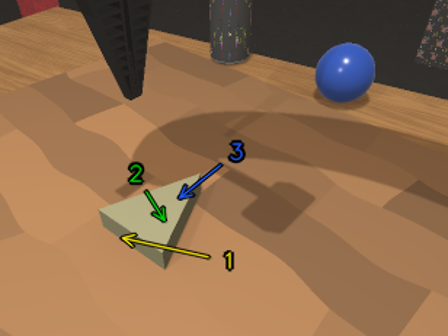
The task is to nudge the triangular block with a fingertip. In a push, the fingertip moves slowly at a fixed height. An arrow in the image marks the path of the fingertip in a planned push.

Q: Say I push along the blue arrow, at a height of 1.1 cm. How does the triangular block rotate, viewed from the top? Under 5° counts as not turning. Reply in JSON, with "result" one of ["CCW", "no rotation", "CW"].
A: {"result": "no rotation"}
